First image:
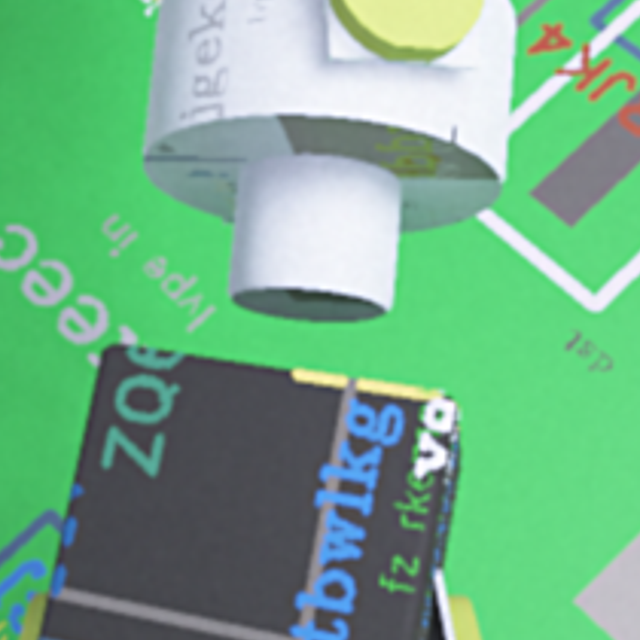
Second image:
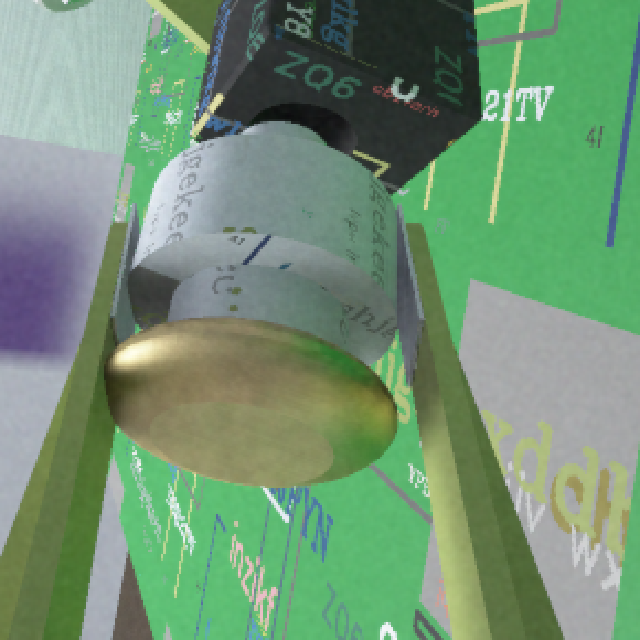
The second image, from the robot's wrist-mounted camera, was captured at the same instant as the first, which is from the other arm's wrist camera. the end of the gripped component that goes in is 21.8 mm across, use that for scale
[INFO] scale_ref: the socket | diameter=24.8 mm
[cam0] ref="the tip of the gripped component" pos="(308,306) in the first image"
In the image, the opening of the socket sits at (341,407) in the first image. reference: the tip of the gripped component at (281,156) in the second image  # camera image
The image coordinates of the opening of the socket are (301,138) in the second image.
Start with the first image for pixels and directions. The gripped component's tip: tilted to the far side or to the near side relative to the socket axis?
far side
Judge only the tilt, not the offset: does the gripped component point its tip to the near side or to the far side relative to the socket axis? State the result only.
far side
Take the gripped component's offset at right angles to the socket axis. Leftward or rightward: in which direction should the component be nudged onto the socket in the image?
Rightward
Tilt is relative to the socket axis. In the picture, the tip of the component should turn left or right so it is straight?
left
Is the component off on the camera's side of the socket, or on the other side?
the camera's side
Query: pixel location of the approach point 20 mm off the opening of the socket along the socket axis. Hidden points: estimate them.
(368,266)
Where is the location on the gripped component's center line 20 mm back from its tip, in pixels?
(321,160)
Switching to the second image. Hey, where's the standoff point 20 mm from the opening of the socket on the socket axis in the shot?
(292,213)
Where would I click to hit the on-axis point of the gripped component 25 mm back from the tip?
(267,254)
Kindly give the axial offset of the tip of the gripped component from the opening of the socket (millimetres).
12 mm
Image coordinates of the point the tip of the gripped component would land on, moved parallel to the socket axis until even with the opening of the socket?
(287,114)
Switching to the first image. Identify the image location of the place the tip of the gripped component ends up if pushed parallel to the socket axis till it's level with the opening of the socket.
(291,390)
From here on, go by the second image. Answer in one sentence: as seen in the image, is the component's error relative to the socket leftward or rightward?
Its error is leftward.
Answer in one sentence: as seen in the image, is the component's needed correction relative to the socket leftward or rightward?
Its needed correction is rightward.
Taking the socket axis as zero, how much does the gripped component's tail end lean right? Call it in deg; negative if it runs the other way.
-0.5
